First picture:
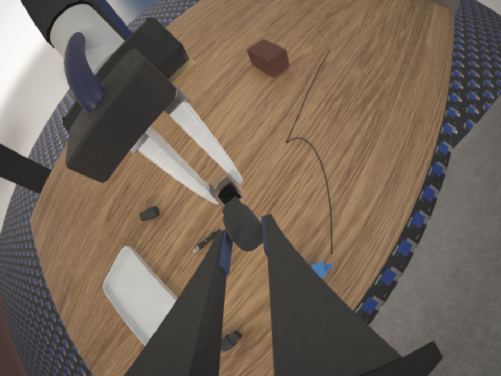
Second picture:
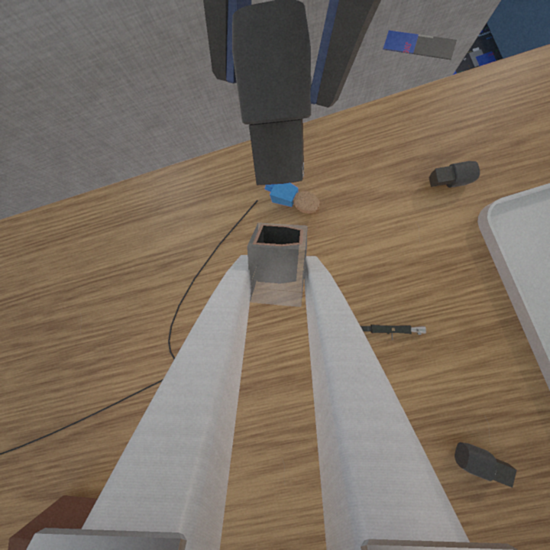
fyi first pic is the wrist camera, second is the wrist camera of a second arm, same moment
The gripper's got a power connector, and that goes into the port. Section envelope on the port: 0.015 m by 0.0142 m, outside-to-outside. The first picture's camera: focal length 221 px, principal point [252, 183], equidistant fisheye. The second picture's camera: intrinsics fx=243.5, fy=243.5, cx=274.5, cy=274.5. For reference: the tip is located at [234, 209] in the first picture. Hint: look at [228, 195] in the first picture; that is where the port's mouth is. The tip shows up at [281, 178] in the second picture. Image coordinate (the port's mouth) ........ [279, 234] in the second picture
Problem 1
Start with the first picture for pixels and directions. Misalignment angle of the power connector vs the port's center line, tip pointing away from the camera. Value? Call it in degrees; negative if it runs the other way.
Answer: 2
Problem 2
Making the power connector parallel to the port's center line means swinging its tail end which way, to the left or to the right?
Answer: Left
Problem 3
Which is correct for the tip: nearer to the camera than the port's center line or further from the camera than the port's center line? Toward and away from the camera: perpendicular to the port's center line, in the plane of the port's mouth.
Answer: Further
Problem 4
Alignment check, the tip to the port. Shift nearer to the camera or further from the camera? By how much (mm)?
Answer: Nearer, 2.4 mm
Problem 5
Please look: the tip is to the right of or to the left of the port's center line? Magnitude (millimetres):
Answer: Right, 1.2 mm
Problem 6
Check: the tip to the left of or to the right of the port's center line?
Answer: Right
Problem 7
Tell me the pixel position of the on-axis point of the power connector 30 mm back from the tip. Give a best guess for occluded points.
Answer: [246, 230]
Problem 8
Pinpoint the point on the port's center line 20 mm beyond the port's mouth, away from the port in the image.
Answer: [231, 208]
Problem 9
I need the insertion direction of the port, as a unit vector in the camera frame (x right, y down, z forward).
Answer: [-0.21, -0.37, 0.91]
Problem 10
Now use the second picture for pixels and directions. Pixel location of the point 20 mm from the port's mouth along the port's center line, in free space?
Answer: [281, 174]
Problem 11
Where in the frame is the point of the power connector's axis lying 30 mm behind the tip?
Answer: [273, 54]
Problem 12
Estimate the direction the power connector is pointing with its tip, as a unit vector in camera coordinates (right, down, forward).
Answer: [0.09, 0.84, 0.54]
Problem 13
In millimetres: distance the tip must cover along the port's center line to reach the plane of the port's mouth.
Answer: 18.2 mm
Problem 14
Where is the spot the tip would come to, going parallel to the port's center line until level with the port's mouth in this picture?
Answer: [280, 231]
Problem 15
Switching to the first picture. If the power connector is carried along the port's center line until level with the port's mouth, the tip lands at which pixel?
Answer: [230, 198]
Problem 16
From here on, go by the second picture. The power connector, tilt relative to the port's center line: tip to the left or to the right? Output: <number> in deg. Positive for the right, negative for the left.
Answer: 6
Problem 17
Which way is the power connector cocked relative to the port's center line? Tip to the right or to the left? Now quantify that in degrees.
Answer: Right, 6°
